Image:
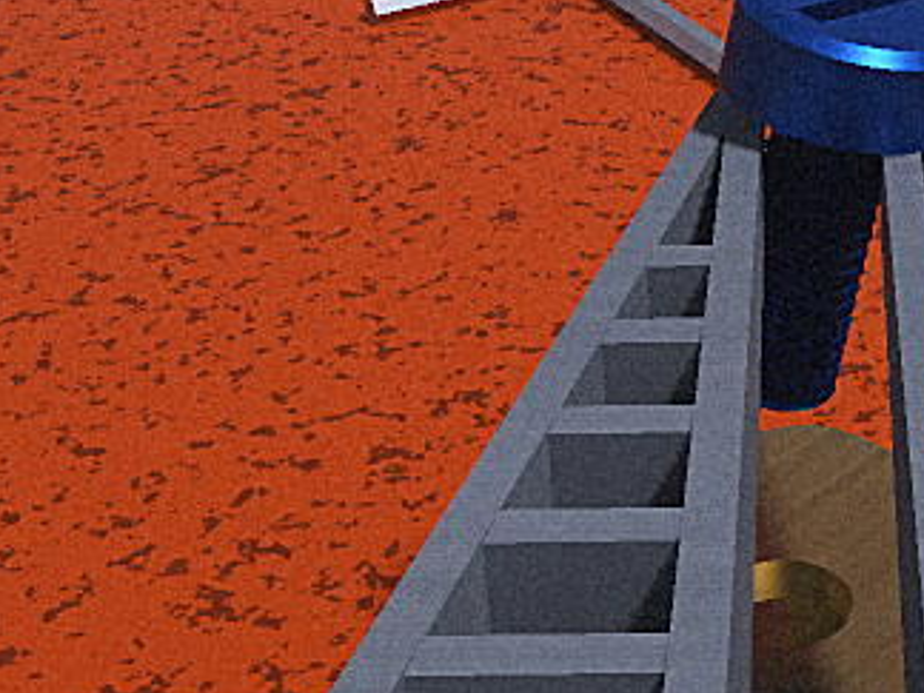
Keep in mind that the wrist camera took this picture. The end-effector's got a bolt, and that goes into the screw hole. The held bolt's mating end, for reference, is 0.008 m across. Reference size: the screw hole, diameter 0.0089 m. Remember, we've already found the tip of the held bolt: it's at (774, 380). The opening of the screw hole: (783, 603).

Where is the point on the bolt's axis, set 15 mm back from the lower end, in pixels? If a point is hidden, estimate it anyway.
(822, 175)

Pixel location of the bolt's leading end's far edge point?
(773, 348)

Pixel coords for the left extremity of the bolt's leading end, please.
(715, 370)

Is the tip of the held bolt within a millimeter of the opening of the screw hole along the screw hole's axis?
no

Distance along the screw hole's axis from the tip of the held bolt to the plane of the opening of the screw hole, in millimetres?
12.8 mm

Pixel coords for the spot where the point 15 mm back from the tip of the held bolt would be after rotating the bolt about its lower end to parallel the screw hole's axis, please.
(769, 171)

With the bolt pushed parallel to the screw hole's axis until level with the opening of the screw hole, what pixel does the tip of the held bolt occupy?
(777, 545)

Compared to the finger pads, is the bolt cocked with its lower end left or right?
left

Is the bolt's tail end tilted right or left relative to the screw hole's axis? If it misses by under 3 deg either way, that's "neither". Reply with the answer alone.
right

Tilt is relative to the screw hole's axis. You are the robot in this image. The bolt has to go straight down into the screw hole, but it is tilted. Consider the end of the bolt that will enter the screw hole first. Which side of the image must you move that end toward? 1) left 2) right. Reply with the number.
2

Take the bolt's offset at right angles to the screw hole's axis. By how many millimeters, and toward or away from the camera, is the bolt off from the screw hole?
6.1 mm away from the camera.

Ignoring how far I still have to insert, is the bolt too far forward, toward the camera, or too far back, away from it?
It's too far back.

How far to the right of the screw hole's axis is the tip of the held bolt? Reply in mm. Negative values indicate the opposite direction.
-0.3

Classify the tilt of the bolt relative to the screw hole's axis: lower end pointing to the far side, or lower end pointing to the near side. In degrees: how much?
0.2 deg to the near side
